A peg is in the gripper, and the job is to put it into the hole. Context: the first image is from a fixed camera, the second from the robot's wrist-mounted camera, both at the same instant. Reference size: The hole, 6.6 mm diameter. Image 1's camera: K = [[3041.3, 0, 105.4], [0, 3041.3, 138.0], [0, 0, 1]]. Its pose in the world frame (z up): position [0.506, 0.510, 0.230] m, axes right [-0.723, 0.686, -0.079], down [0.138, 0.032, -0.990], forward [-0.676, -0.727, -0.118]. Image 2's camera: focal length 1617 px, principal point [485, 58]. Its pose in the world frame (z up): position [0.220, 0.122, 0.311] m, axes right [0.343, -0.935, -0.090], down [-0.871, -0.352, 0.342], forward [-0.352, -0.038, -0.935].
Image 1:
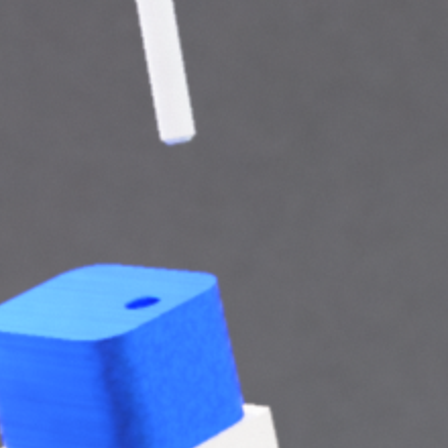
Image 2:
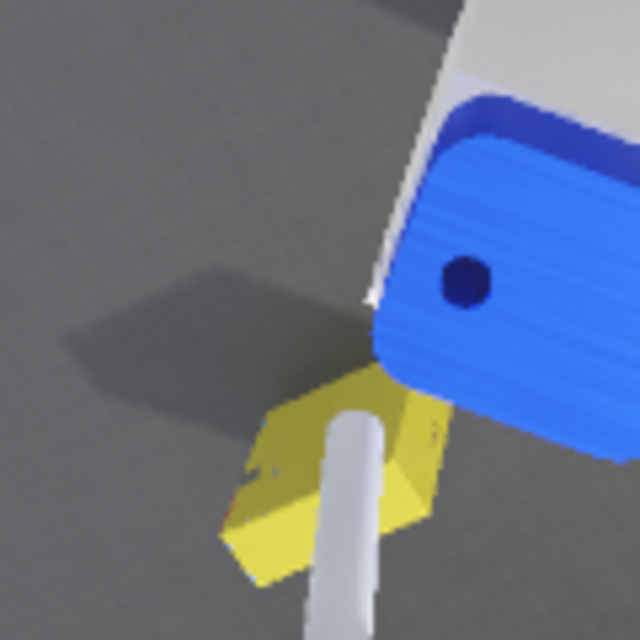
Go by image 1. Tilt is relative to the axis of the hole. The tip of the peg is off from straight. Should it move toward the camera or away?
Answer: away

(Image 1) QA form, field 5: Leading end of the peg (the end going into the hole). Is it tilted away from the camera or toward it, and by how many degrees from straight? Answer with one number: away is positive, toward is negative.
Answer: -11°

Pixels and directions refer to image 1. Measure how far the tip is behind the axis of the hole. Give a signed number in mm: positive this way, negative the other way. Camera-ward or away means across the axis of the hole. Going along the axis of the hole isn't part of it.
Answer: 2

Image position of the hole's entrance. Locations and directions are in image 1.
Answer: [142, 302]

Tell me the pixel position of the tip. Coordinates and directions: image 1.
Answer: [178, 141]

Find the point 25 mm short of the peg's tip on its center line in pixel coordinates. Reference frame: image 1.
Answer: [155, 6]

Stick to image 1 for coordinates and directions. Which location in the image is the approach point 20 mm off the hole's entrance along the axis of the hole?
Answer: [119, 200]

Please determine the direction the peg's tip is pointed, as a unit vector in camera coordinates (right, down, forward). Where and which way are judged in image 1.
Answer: [0.17, 0.98, 0.05]

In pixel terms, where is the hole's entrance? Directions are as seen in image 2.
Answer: [465, 283]

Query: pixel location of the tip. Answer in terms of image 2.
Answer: [355, 429]

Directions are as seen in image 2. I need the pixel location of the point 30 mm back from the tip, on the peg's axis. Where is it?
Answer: [339, 621]

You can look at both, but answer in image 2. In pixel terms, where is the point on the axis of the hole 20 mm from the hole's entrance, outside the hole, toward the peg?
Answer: [458, 338]

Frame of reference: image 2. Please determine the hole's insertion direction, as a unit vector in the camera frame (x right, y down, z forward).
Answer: [0.02, -0.17, 0.99]

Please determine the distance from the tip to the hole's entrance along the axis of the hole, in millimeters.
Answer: 28 mm

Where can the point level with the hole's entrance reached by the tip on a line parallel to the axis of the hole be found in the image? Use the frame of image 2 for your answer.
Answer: [378, 340]

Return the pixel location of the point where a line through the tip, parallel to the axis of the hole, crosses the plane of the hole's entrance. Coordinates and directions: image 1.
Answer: [210, 284]
